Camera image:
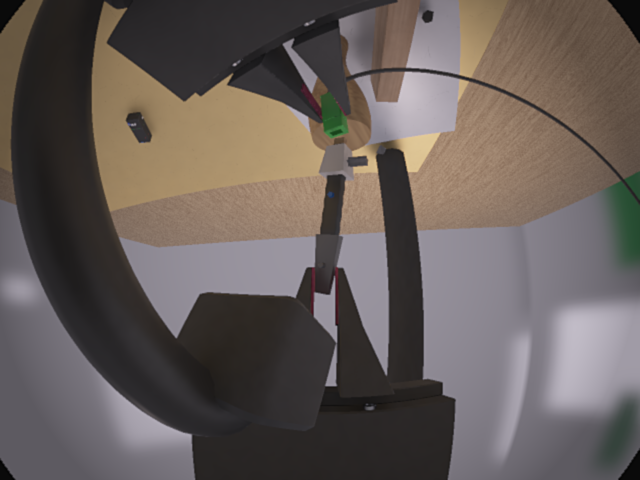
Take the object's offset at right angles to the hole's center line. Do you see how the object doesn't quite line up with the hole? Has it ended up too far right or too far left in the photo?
It's ended up too far right.

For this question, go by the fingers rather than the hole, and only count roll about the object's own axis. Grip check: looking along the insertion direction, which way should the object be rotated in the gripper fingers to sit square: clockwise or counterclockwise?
Clockwise

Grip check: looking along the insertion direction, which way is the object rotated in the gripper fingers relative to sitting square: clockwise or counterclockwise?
Counterclockwise

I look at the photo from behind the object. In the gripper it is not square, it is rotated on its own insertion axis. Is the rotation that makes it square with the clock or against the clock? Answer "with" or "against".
with

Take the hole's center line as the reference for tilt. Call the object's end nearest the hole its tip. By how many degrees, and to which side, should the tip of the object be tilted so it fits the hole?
11° to the left

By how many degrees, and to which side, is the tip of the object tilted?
11° to the right

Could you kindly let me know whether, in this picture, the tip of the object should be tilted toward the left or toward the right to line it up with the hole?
The tip should be tilted toward the left.

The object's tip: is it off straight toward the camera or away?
Toward, by 2°.
